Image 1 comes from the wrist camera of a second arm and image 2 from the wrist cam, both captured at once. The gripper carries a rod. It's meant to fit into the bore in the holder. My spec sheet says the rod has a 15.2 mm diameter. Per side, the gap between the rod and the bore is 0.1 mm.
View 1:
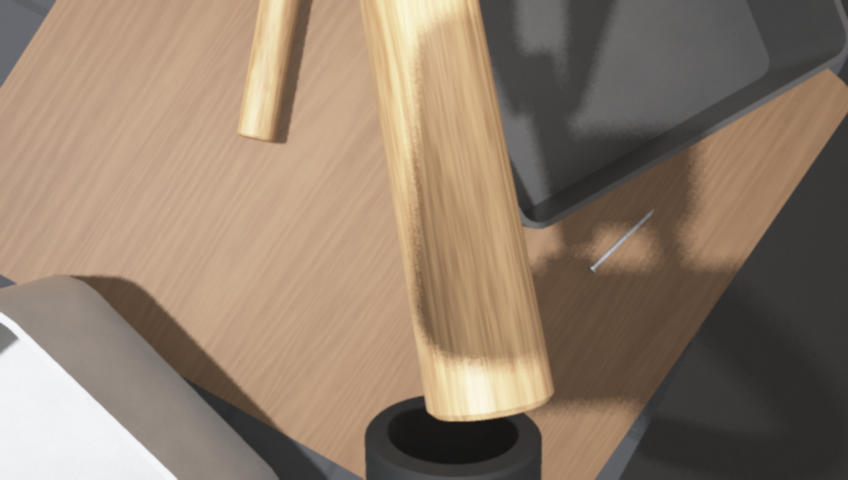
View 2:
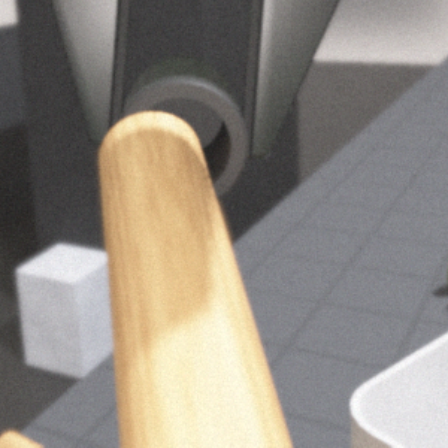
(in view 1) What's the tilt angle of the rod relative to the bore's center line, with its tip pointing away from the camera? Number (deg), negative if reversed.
-15
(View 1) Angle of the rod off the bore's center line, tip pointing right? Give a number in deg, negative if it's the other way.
10
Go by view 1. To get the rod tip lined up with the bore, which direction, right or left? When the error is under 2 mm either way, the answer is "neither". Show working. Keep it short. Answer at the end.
Tip at (491,406), bore at (452,428)
Gap along the axis ≈ 2.2 mm
Pushed straight in, it lands at (491,423)
Its miss has a component of 38.6 px right
Scale that way ≈ 8.48 px/mm
Offset = 38.6 / 8.48 = 4.6 mm
So: Left
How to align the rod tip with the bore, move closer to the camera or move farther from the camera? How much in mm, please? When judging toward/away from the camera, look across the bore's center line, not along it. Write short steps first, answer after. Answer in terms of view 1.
View 1: tip at (491,406), bore at (452,428)
View 2: tip at (149,154), bore at (181,146)
Let g be the gap along the axis, d the offset away from view 1's camera, and s the offset to the right in view 1
s ≈ 4.6 mm
In view 1 it looks 2.6 mm out along the axis: 0.89 g + 0.46 d - 0.02 s = 2.6
In view 2 it looks 1.2 mm out along the axis: 0.24 g + 0.96 d - 0.15 s = 1.2
Solving: g = 2.3 mm, d = 1.4 mm
So: Closer, 1.4 mm
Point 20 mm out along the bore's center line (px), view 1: (451,260)
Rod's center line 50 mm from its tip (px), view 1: (421,16)
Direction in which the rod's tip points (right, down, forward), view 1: [0.17, 0.98, -0.12]
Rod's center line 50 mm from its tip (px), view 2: (199,421)
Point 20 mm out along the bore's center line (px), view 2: (180,183)
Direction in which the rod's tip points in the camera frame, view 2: [-0.13, -0.45, 0.88]
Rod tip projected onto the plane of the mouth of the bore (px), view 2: (150,151)
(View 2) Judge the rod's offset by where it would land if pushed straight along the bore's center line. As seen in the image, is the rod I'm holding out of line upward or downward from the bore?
downward
